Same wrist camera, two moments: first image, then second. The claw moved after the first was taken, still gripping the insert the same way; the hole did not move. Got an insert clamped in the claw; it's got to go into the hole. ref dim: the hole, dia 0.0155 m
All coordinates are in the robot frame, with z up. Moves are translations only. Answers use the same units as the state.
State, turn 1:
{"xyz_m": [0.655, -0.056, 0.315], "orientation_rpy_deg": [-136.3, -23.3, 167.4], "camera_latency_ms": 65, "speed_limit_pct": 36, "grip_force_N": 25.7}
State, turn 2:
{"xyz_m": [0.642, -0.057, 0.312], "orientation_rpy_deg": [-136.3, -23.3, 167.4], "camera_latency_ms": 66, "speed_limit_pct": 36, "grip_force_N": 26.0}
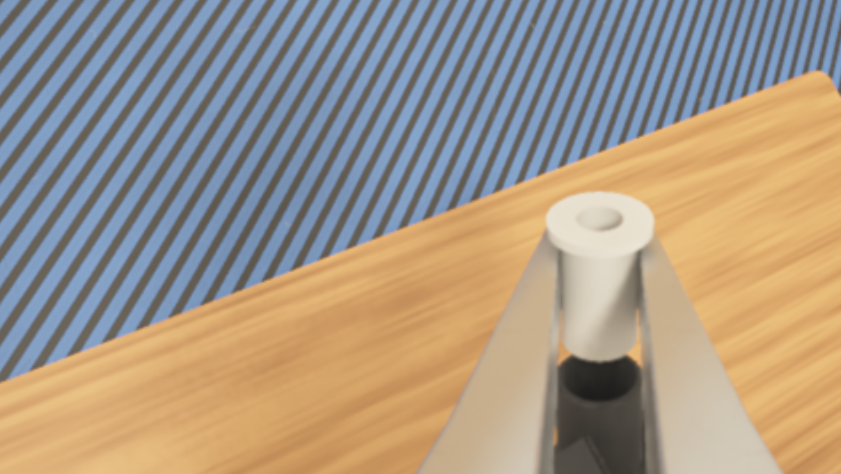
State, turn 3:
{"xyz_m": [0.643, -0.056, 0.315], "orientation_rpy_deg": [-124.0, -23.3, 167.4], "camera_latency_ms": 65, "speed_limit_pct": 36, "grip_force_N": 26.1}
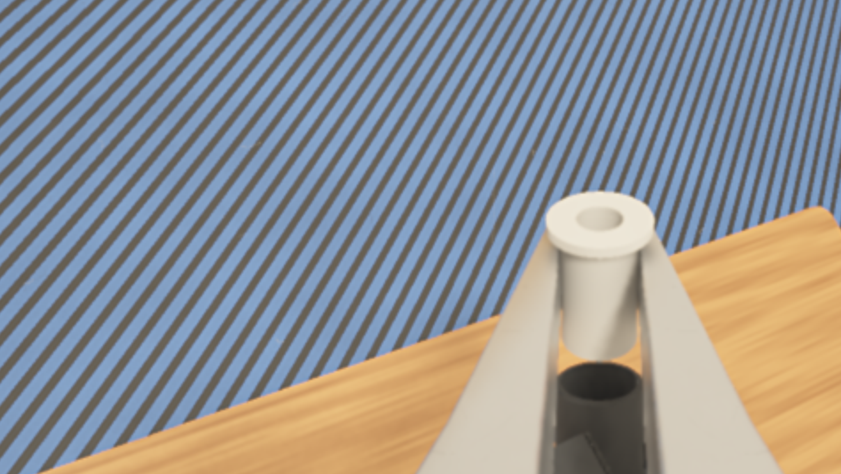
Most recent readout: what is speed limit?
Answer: 36%
